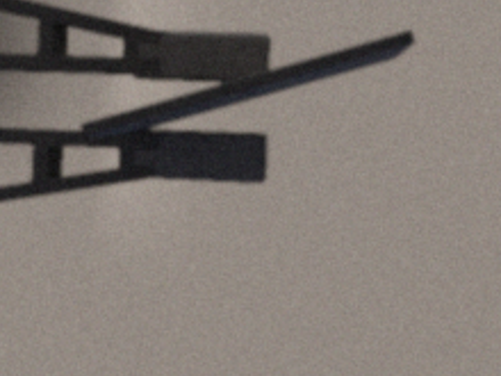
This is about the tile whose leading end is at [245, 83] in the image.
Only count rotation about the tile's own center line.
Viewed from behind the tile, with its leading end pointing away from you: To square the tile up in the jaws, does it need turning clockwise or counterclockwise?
counterclockwise
